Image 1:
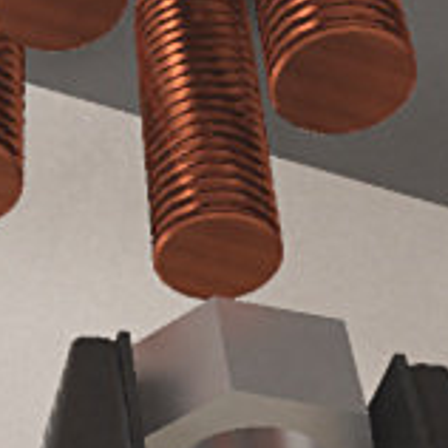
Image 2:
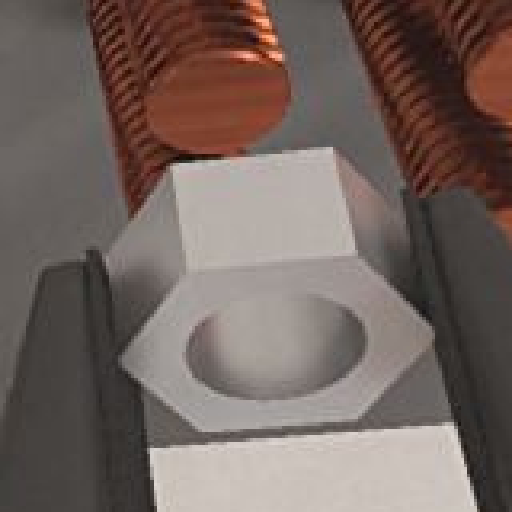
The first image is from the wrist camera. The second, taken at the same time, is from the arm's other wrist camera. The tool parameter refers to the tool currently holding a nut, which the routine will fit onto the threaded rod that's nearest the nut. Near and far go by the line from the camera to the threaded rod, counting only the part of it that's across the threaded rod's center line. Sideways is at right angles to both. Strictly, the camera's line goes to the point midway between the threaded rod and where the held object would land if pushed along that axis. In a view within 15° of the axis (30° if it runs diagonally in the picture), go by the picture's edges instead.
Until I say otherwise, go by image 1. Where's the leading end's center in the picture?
(231, 378)
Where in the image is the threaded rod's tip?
(218, 260)
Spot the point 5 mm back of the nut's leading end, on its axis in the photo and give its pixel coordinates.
(242, 434)
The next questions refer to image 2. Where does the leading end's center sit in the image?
(254, 239)
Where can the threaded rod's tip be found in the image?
(219, 106)
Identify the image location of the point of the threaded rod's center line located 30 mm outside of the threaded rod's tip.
(321, 485)
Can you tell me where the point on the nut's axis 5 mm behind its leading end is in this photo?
(266, 302)
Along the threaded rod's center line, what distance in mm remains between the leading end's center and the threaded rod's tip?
11.8 mm
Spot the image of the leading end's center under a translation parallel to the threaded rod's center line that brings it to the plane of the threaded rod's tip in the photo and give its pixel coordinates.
(218, 106)
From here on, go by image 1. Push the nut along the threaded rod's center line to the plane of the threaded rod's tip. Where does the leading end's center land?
(218, 260)
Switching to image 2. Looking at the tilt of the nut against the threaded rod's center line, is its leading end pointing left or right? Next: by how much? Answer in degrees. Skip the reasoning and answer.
right, 3°
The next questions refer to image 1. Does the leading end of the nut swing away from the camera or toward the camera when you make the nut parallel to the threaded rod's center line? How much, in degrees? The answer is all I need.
away, 1°
